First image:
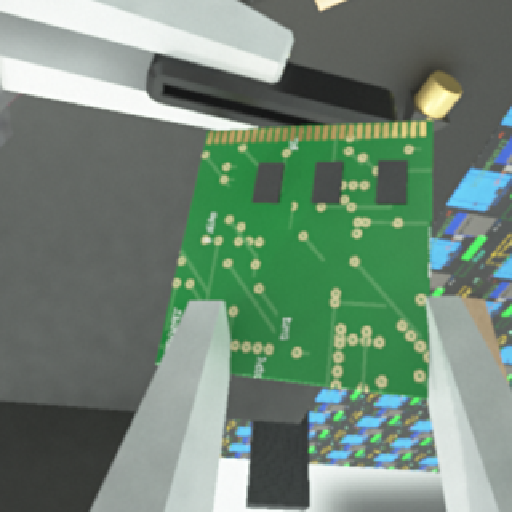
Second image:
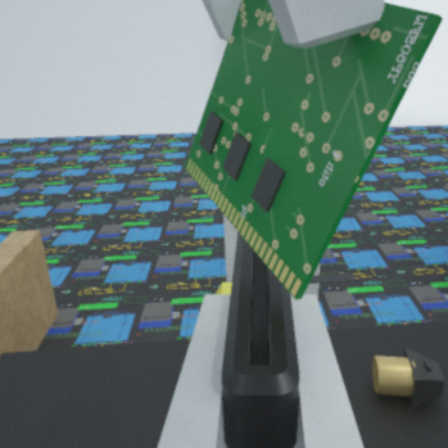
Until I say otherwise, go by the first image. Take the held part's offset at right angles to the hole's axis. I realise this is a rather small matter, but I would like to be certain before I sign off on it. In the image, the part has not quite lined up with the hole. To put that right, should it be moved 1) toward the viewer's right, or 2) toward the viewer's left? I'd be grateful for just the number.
2
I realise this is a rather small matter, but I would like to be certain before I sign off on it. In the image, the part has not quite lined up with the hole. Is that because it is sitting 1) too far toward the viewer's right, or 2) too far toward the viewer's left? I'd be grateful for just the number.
1
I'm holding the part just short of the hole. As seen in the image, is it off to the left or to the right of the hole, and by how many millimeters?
To the right, 9.0 mm
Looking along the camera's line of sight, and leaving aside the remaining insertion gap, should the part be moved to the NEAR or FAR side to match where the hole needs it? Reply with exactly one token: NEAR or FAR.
FAR
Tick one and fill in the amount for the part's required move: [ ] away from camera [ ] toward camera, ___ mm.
Away from camera, 4.7 mm
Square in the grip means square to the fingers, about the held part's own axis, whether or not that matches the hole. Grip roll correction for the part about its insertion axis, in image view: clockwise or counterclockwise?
clockwise
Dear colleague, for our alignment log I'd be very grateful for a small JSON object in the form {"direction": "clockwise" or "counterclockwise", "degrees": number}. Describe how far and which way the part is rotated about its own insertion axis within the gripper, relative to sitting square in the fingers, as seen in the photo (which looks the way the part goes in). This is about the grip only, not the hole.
{"direction": "counterclockwise", "degrees": 15}
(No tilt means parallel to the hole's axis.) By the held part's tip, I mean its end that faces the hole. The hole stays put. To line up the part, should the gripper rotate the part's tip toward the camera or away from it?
Rotate the tip 20° away from the camera.
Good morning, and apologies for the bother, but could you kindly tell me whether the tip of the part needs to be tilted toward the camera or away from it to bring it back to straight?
Away
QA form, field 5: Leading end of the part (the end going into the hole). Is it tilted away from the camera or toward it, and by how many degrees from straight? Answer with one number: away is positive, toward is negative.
-20°
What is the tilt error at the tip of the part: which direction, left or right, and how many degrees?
Right, 6°
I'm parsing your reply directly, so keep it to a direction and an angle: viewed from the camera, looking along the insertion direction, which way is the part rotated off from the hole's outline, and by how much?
counterclockwise 34°
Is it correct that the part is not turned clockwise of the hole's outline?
Yes
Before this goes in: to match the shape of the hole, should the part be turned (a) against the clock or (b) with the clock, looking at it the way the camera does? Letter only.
b
